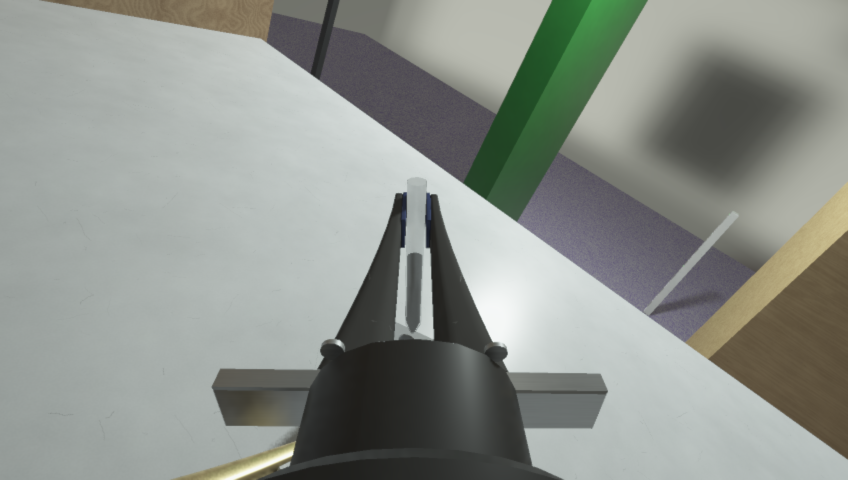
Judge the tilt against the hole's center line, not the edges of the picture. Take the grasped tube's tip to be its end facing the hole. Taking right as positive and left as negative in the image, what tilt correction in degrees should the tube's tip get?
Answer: -18.5°

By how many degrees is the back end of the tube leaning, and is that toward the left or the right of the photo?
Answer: 18.5°, toward the left.

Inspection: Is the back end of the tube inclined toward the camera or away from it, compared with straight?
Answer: The back end is inclined 6.6° toward the camera.
